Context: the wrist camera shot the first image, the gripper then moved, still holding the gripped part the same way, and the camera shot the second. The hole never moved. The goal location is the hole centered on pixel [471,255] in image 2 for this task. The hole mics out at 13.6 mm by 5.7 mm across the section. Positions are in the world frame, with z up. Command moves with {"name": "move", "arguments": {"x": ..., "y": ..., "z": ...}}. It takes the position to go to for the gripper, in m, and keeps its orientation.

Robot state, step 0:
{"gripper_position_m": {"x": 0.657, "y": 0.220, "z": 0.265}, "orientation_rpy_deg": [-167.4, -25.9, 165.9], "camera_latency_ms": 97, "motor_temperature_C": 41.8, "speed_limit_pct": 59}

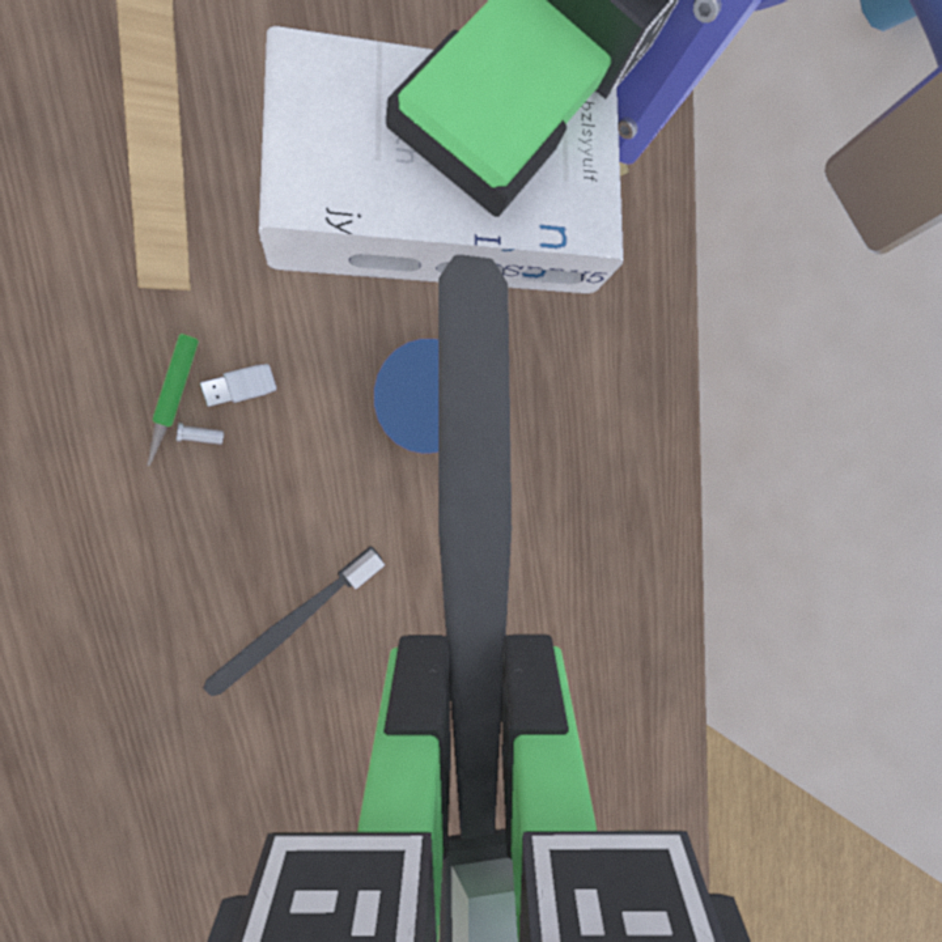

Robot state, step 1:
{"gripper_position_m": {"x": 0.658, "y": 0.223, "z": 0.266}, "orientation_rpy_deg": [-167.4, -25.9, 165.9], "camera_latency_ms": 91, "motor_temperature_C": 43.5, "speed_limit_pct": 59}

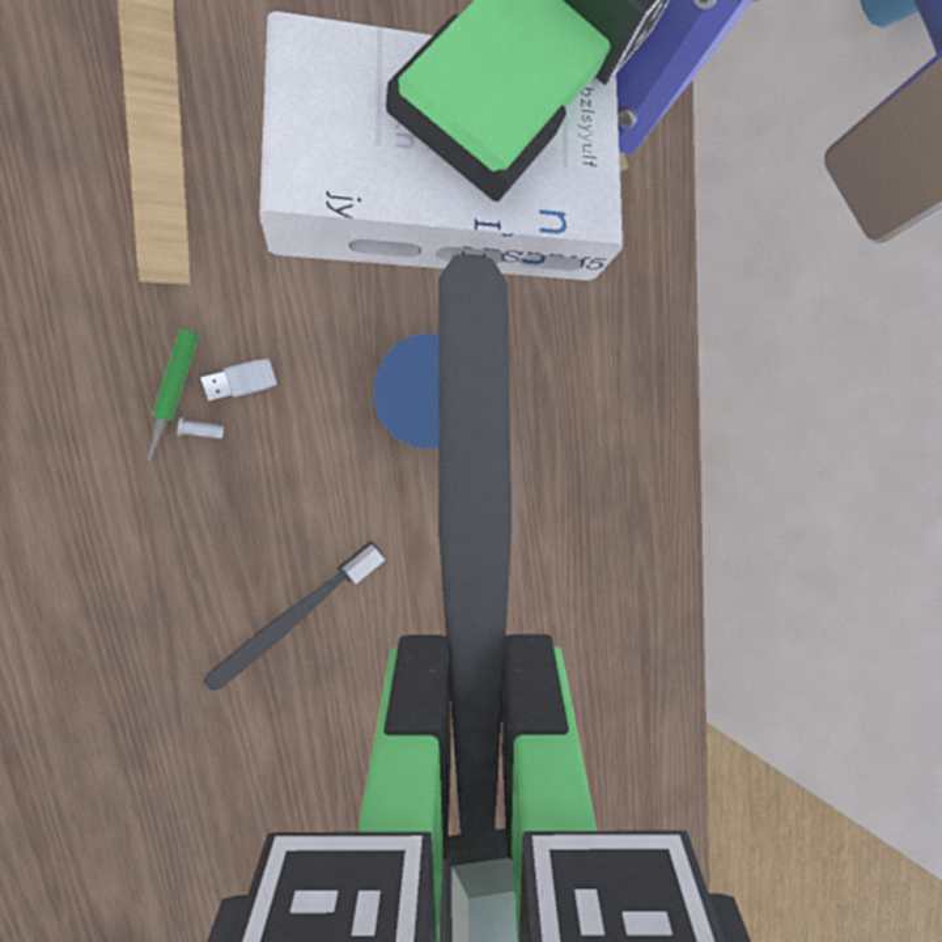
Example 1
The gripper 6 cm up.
{"name": "move", "arguments": {"x": 0.658, "y": 0.223, "z": 0.326}}
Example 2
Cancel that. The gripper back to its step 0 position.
{"name": "move", "arguments": {"x": 0.657, "y": 0.220, "z": 0.265}}
